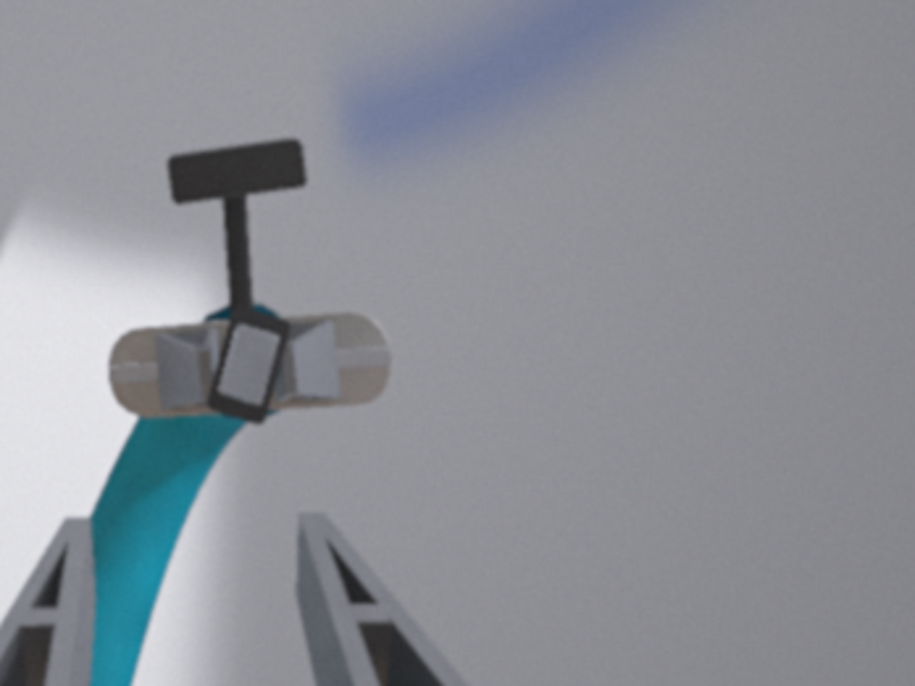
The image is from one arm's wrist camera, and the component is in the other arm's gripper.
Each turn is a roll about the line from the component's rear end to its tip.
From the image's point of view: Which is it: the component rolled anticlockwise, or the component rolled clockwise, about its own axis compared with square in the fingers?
clockwise
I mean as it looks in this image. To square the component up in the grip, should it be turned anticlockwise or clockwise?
anticlockwise
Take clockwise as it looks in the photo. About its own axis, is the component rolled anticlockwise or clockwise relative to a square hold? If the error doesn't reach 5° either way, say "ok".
clockwise
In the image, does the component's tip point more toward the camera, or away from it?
toward
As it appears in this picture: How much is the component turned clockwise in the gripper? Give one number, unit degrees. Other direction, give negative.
21
